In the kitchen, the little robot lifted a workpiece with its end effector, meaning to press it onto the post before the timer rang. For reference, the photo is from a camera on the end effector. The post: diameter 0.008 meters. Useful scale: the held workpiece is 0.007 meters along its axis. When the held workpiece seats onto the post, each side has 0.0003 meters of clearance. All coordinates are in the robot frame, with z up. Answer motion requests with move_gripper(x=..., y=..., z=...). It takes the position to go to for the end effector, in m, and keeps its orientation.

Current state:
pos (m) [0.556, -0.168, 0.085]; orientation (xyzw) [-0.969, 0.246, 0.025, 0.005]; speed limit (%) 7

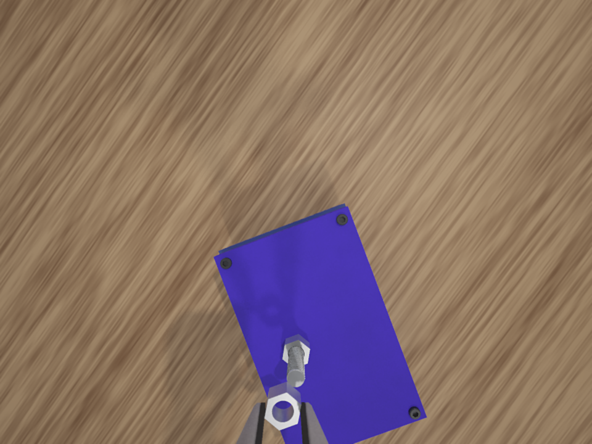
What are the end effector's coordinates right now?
[0.556, -0.168, 0.085]
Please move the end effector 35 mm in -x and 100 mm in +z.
move_gripper(x=0.521, y=-0.168, z=0.185)
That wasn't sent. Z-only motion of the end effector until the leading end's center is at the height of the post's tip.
move_gripper(x=0.556, y=-0.168, z=0.080)
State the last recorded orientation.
[-0.969, 0.246, 0.025, 0.005]
